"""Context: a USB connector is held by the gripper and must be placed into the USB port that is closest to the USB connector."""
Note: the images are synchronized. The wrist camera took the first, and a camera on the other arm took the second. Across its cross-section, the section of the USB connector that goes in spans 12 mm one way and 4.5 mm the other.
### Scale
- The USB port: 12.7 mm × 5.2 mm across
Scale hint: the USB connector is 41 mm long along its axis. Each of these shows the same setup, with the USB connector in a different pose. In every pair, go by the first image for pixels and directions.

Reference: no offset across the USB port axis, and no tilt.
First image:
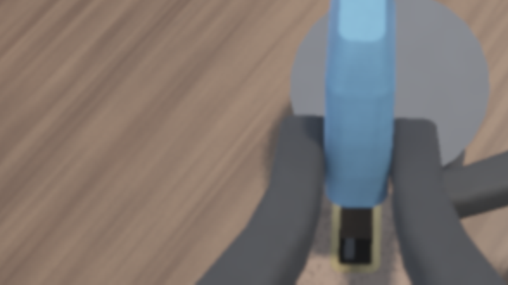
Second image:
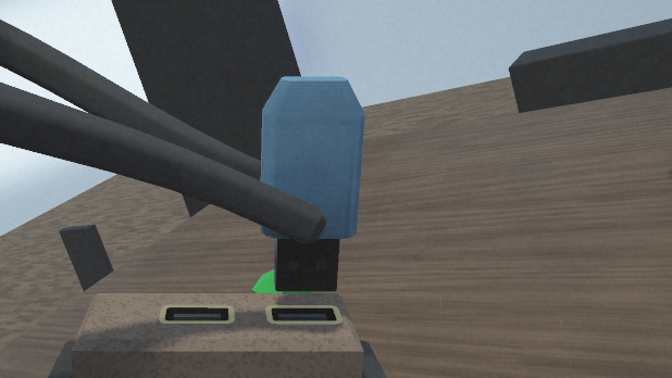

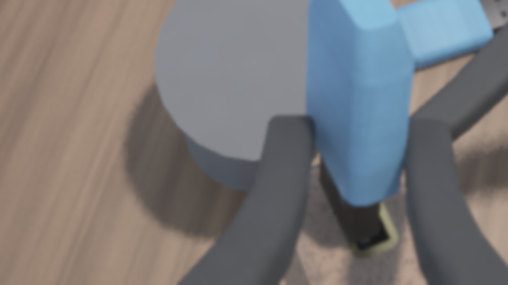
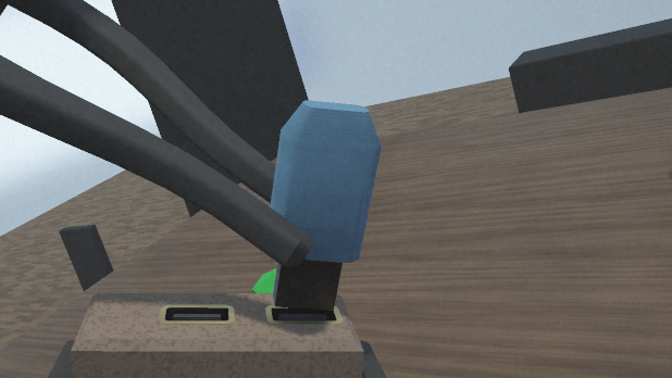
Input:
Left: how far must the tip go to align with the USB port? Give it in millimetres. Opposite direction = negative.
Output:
-1.6
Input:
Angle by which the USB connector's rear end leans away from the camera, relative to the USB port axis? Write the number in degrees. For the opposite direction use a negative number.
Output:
+6
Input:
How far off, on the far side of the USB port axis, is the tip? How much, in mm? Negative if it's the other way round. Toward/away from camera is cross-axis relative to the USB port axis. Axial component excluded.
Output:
-0.8

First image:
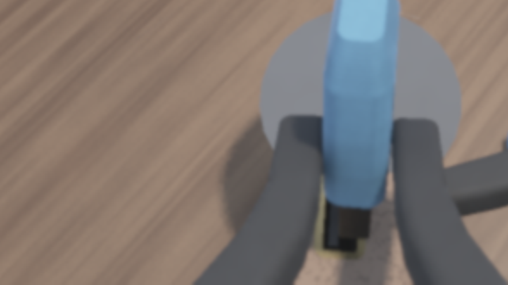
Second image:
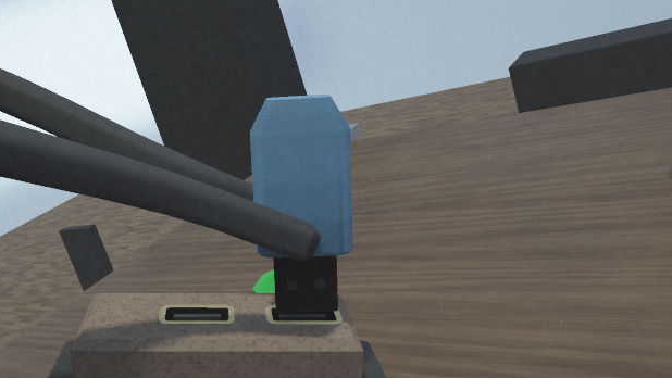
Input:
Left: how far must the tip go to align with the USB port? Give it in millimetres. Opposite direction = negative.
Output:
+2.2
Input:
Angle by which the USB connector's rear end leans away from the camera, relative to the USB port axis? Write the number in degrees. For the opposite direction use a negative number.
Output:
-4
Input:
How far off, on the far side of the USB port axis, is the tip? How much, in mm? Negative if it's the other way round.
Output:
+0.4

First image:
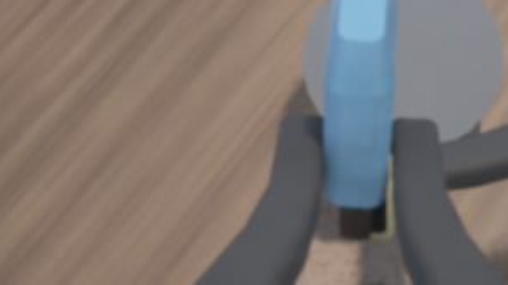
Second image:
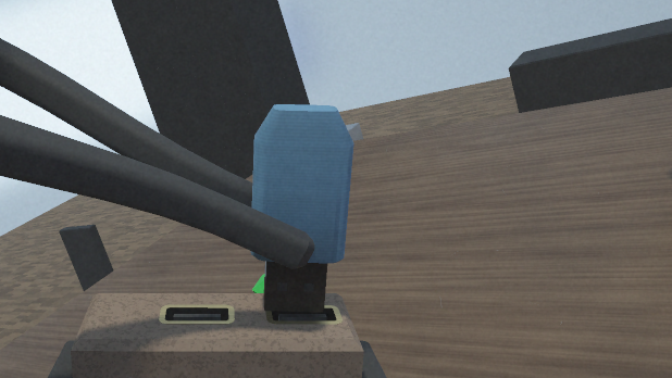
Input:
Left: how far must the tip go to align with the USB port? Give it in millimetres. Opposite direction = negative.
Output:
-1.8
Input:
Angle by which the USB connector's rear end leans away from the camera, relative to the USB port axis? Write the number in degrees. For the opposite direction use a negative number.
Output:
+1
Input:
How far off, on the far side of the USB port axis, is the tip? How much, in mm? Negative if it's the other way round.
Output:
-1.8
